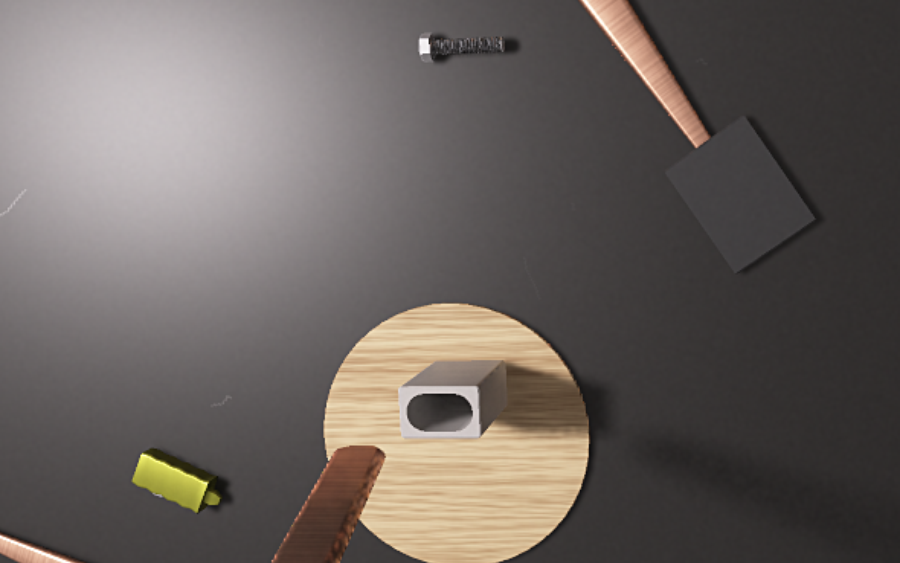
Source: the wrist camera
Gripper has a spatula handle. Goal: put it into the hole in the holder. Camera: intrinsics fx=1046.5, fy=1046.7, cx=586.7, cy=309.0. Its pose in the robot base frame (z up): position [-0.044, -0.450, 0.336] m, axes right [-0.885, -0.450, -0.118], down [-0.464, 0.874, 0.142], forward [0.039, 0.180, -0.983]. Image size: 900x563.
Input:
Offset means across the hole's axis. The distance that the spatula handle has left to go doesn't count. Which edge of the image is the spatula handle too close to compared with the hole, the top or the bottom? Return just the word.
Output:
bottom
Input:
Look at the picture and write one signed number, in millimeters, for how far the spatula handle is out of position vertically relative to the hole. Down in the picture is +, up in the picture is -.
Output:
+0.8 mm
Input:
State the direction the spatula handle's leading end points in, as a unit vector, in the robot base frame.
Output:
[0.17, -0.04, -0.98]
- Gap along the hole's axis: 39.1 mm
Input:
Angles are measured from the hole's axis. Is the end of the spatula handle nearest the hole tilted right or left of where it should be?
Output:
left
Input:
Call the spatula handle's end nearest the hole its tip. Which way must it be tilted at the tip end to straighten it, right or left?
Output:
right
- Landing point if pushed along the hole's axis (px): [405, 414]
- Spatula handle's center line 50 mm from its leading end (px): [316, 541]
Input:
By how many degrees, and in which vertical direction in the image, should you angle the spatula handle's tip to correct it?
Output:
7° down
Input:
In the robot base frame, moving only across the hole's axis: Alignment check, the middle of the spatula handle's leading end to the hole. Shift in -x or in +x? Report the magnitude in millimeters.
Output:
-x, 8.7 mm
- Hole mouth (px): [439, 412]
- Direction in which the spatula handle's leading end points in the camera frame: [-0.01, -0.25, 0.97]
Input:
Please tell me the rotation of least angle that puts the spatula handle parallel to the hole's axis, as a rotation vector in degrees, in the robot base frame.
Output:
[2, 10, 0]
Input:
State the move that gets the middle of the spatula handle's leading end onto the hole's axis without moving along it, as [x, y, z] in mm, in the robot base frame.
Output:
[-8.7, -5.3, 0.0]
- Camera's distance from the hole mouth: 31.2 cm
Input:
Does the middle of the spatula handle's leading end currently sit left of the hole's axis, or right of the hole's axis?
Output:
Left
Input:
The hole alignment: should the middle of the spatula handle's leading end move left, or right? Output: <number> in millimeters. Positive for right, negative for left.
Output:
10.2
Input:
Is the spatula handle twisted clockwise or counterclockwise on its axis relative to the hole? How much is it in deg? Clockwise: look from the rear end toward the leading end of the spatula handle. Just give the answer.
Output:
Clockwise, 3 degrees
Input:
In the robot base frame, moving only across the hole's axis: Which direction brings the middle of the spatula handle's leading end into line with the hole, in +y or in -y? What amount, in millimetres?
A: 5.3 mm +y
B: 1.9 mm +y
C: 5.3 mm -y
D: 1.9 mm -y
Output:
C
